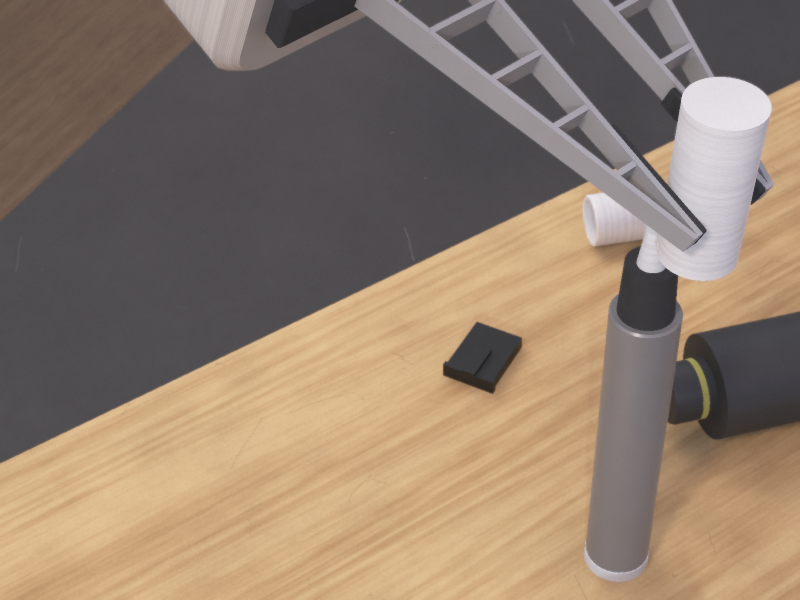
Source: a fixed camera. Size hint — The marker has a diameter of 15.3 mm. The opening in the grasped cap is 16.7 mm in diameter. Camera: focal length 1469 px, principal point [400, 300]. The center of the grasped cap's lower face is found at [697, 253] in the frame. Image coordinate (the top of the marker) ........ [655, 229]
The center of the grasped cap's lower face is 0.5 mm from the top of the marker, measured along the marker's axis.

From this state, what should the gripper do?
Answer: Move the grasped cap 1.07 cm left and 0.77 cm farther from the camera. Then guide it straight on.
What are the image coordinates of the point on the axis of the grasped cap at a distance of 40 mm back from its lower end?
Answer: [722, 122]
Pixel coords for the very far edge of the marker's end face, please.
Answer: [656, 223]
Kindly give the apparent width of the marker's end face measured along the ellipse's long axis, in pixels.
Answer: 19 px
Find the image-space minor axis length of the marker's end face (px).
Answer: 12 px
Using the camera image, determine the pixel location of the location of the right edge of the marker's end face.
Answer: [665, 230]
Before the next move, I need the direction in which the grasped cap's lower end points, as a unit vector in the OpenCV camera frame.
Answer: [0.00, 0.71, 0.70]
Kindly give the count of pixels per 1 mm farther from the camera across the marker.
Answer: 2.6
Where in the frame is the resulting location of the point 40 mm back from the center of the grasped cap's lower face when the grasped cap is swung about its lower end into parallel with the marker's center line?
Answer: [717, 120]
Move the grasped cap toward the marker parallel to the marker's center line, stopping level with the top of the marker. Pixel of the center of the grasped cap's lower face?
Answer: [696, 255]
